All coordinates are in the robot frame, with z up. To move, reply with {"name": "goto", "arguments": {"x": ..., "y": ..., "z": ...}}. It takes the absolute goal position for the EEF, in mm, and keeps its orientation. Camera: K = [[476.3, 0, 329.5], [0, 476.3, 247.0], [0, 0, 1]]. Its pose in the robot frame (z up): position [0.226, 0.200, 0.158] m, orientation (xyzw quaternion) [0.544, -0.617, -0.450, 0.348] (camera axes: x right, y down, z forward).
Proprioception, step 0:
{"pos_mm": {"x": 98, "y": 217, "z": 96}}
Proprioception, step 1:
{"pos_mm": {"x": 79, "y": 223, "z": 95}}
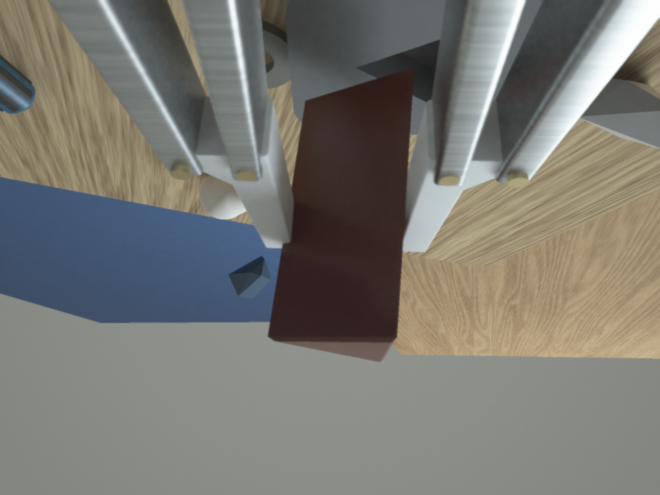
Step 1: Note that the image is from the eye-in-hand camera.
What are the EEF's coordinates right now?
{"x": 79, "y": 223, "z": 95}
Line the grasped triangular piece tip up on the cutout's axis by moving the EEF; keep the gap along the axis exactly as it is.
{"name": "goto", "arguments": {"x": 79, "y": 204, "z": 95}}
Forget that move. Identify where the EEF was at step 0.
{"x": 98, "y": 217, "z": 96}
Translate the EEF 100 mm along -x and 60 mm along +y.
{"name": "goto", "arguments": {"x": -21, "y": 283, "z": 95}}
